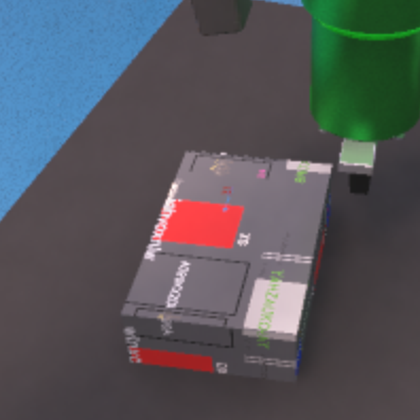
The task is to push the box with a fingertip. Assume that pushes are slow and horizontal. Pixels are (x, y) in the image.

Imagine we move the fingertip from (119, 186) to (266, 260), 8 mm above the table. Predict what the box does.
It slides, and turns clockwise by about 20° (seen from above).
